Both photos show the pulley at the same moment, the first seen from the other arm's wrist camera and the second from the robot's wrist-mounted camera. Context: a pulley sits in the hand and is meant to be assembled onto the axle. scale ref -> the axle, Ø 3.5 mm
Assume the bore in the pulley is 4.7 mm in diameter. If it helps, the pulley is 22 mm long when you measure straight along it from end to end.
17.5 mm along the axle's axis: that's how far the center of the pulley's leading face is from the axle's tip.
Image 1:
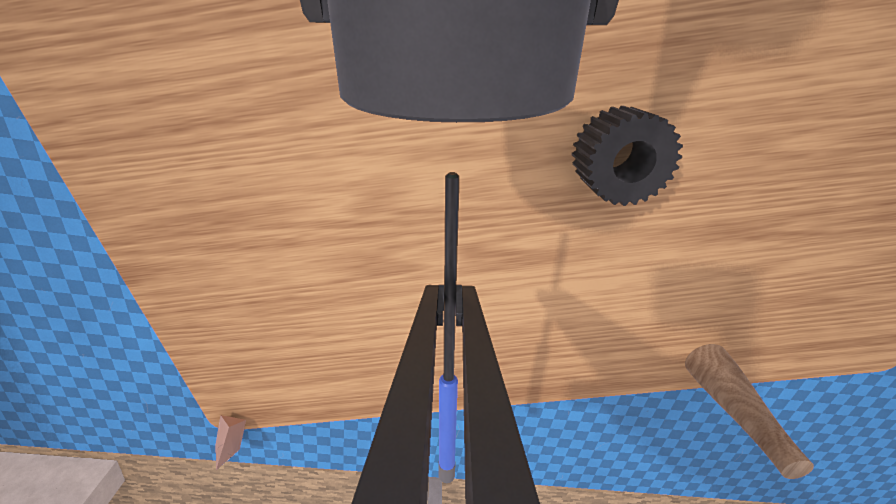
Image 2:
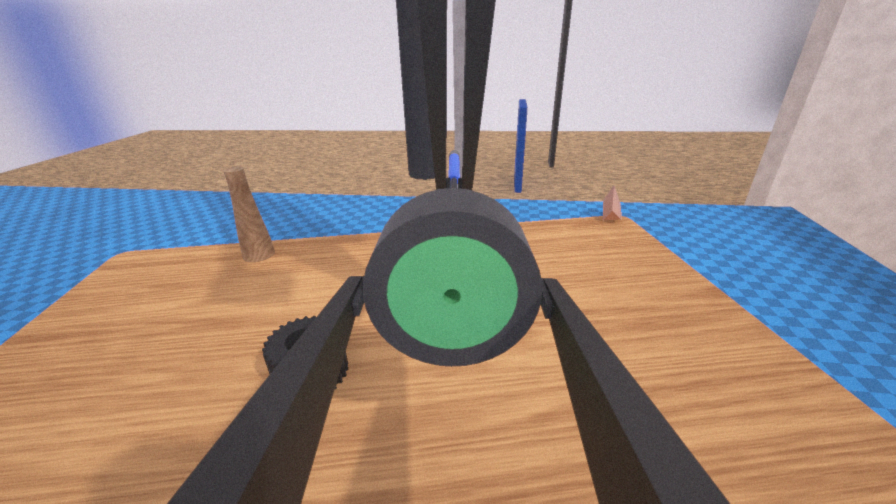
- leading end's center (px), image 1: (456,94)
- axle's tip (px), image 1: (452,173)
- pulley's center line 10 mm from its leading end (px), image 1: (457,41)
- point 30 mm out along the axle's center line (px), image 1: (455,26)
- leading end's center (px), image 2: (452,261)
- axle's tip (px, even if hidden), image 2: (453,237)
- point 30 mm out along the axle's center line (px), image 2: (453,281)
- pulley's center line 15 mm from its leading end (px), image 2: (452,284)
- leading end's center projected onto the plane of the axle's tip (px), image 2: (452,237)
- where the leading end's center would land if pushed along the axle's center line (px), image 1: (454,173)
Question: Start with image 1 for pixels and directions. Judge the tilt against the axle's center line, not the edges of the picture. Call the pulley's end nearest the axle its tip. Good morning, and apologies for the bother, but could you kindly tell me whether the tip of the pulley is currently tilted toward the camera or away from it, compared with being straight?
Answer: Away
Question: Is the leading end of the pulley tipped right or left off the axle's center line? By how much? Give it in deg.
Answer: 0°
